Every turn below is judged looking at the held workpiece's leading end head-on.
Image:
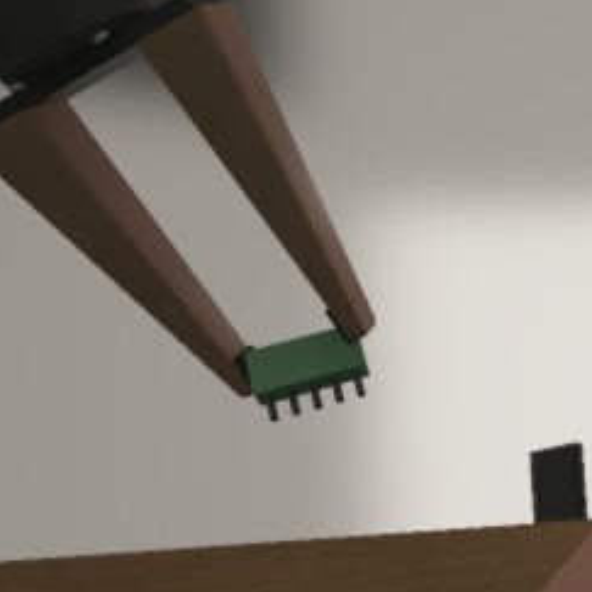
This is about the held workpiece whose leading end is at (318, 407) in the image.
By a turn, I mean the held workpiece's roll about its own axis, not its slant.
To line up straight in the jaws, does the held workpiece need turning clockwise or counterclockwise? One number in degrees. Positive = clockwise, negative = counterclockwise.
-23

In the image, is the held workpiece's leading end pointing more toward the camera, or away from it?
Toward
